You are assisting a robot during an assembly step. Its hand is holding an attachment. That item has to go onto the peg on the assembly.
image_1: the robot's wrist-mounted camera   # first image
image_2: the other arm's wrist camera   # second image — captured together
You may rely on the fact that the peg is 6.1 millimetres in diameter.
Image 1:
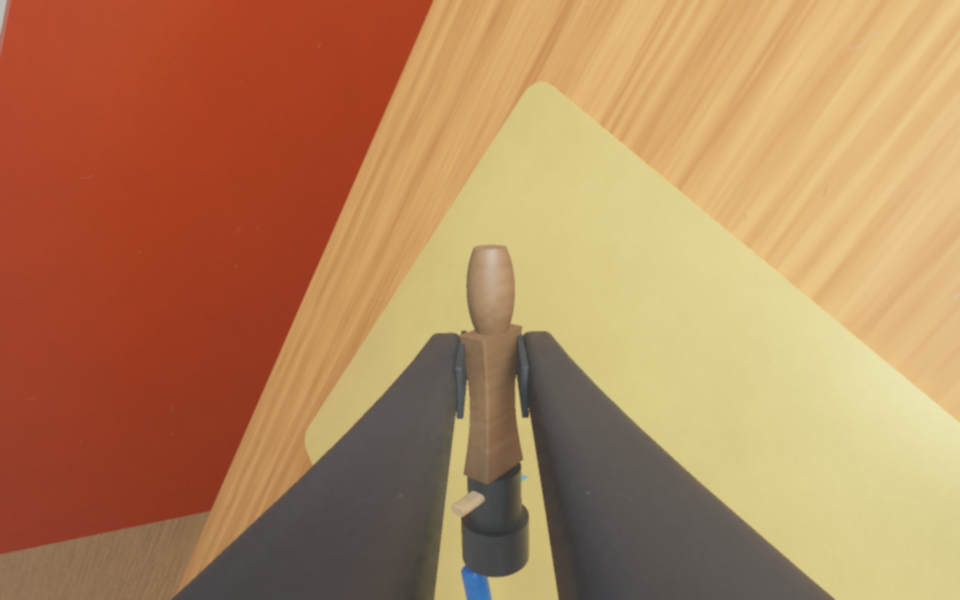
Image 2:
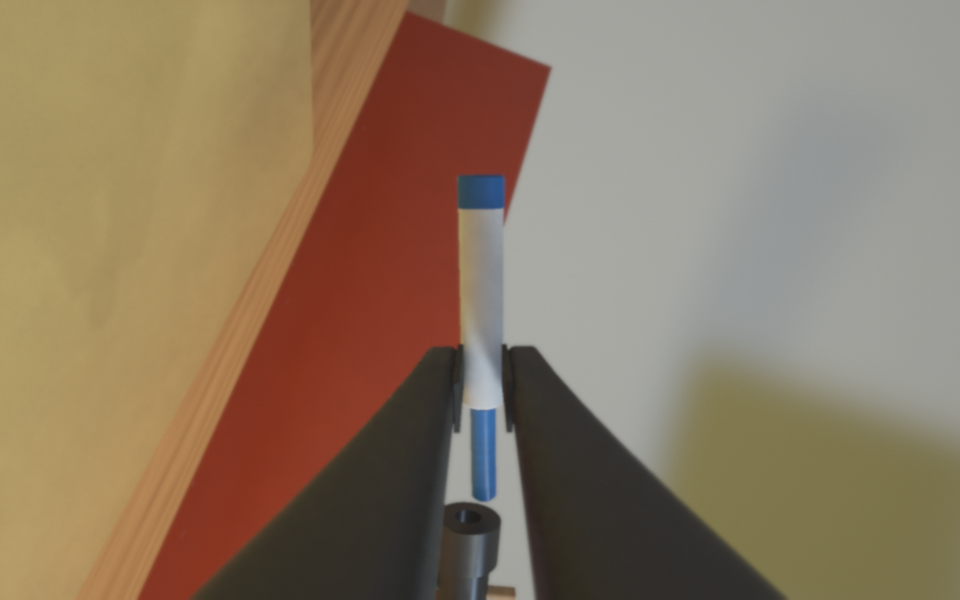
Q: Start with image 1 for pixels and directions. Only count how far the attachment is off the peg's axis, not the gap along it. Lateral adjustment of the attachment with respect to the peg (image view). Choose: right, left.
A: Left
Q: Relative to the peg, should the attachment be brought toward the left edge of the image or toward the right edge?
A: It should be brought toward the left edge.
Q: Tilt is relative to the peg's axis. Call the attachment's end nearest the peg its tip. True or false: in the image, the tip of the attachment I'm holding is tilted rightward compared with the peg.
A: False
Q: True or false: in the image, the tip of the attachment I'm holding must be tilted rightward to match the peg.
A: True
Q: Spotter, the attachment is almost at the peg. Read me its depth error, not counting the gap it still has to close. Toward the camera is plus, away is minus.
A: +0.7 mm
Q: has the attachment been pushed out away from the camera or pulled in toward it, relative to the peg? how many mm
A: pulled in toward the camera, 0.7 mm
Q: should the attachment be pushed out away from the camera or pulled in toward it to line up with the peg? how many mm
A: pushed out away from the camera, 0.7 mm
